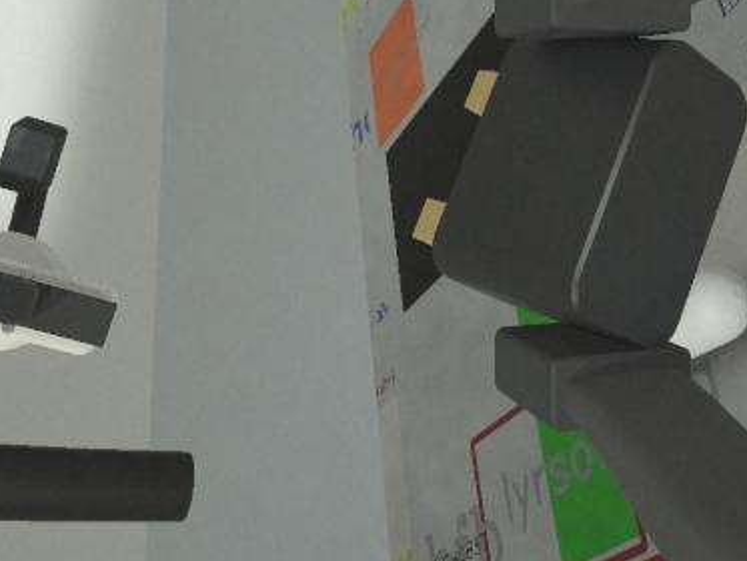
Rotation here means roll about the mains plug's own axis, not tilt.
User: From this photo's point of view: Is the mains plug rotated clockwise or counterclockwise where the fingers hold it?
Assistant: Clockwise
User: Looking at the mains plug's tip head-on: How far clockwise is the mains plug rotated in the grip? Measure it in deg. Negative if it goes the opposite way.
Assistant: -24.2
